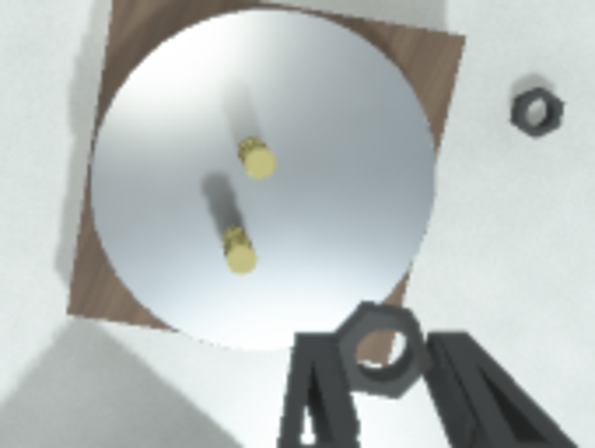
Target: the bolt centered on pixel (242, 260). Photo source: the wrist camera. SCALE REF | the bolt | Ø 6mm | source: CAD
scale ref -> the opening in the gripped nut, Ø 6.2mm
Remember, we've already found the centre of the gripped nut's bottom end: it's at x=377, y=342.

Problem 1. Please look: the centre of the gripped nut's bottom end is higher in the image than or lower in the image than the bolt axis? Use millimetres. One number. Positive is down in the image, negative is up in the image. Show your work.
Leading end at x=377, y=342, bolt at x=242, y=260
Gap along the axis ≈ 73.4 mm
Pushed straight on, it lands at x=293, y=217
Its miss has a component of 43.4 px up in the image
Scale that way ≈ 5.1 px/mm
Offset = 43.4 / 5.1 = 8.5 mm
=> -8.5

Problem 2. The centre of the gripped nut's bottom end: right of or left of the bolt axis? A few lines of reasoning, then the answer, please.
Leading end at x=377, y=342, bolt at x=242, y=260
Gap along the axis ≈ 73.4 mm
Pushed straight on, it lands at x=293, y=217
Its miss has a component of 49.5 px right
Scale that way ≈ 5.23 px/mm
Offset = 49.5 / 5.23 = 9.5 mm
=> Right

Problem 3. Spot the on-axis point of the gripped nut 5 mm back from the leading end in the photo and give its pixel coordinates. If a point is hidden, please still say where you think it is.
x=383, y=356

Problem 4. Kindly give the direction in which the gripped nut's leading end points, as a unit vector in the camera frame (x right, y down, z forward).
[0.08, -0.24, 0.97]

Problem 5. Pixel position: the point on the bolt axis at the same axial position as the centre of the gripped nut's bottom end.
x=293, y=409
